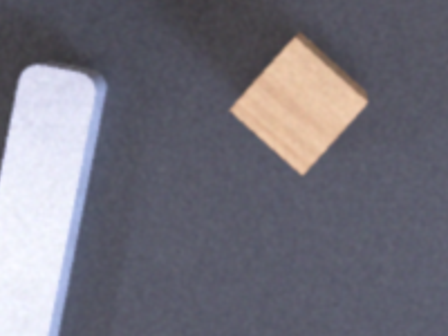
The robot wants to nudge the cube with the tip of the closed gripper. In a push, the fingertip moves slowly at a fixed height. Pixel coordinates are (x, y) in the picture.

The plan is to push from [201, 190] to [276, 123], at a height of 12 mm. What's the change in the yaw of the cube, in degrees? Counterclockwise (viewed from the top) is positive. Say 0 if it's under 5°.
0
